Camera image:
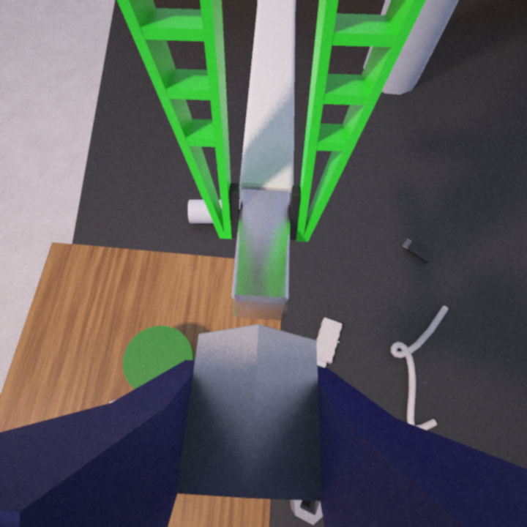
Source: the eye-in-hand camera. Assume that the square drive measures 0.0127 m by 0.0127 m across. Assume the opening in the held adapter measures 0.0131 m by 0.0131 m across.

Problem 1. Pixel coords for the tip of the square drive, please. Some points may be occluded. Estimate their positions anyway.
(259, 310)
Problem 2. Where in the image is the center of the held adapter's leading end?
(257, 347)
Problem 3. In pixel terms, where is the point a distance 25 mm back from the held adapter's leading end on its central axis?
(250, 472)
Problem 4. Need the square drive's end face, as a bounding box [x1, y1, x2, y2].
[235, 300, 284, 320]
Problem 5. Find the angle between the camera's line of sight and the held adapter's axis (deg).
72°
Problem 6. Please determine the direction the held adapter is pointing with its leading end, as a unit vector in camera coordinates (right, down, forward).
[0.04, -0.85, 0.52]
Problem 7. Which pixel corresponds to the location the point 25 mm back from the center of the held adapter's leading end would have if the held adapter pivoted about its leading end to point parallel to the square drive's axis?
(250, 472)
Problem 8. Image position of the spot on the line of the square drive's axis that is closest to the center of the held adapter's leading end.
(257, 343)
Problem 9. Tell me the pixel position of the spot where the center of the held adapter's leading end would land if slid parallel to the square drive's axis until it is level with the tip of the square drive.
(258, 315)
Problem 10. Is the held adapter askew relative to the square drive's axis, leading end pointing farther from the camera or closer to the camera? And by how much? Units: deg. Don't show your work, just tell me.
Farther, 2°
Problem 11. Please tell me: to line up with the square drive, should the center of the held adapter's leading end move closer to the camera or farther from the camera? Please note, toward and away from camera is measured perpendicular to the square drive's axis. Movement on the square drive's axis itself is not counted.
Closer
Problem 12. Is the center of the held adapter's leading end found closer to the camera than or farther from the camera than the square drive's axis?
Farther
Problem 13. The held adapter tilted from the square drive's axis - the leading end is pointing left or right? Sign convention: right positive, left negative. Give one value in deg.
0
